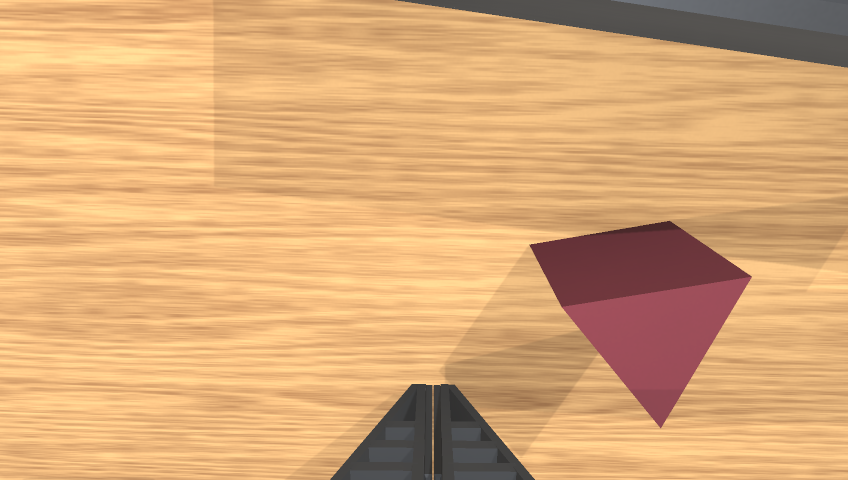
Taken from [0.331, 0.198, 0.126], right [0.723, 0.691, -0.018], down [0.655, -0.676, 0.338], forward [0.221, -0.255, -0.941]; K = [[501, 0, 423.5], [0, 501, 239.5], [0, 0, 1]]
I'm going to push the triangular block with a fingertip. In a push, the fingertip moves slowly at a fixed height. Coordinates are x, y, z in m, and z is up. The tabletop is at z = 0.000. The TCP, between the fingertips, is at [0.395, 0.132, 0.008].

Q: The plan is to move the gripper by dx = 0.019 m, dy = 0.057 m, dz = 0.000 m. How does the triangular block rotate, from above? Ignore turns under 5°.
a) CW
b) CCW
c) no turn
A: b

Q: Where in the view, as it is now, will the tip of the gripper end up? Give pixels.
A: [636, 317]

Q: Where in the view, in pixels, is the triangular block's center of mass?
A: [625, 300]

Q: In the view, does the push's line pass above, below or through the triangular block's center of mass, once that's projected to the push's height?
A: Below it

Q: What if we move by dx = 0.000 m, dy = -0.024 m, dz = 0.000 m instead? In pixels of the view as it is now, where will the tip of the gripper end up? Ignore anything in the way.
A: [377, 452]

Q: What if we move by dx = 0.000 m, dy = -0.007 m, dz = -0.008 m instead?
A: [417, 401]

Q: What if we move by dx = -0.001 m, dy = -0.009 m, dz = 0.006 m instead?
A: [409, 435]

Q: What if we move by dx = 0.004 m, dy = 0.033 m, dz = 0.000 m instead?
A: [530, 341]

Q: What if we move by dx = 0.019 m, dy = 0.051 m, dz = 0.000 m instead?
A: [618, 332]
